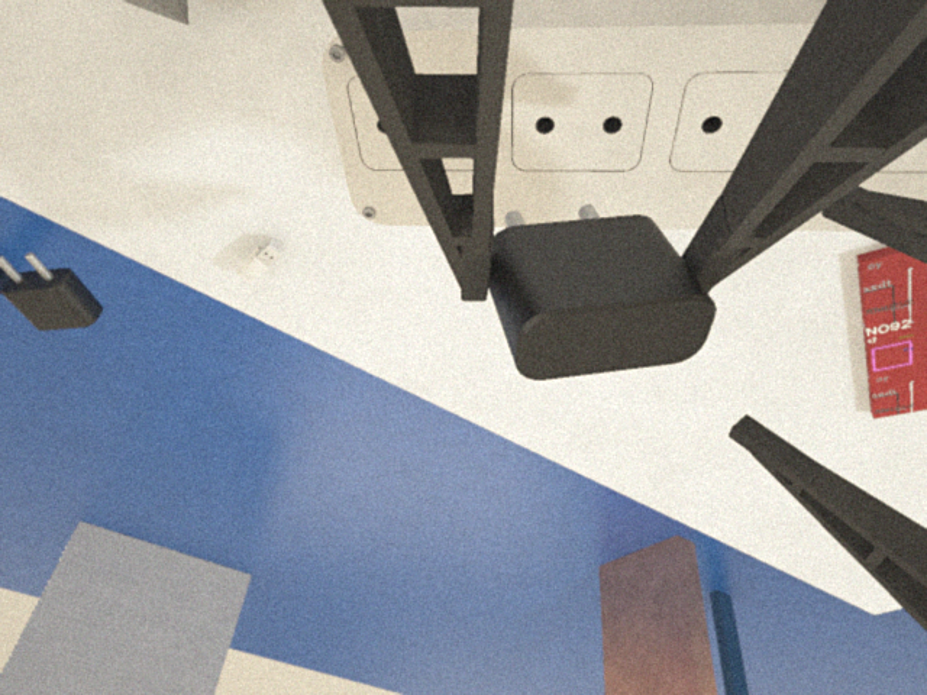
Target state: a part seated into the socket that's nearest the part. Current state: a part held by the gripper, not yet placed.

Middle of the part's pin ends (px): [549, 213]
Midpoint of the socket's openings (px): [578, 125]
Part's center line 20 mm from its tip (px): [573, 259]
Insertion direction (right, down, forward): [0.09, -0.75, 0.66]
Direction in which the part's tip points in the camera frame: [-0.18, -0.67, 0.72]
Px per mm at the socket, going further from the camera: 3.2
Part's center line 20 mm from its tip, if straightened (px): [549, 267]
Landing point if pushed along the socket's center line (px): [549, 133]

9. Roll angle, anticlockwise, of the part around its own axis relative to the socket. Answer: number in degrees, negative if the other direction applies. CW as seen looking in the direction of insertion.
-4

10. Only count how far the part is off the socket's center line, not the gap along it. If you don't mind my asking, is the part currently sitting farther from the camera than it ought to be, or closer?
farther

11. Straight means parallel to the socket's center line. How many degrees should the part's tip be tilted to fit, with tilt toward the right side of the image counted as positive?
16°

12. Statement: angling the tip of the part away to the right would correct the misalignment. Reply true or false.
true

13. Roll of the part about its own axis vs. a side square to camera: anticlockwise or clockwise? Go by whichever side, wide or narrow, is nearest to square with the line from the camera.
Clockwise

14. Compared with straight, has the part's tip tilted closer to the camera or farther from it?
Farther from the camera.
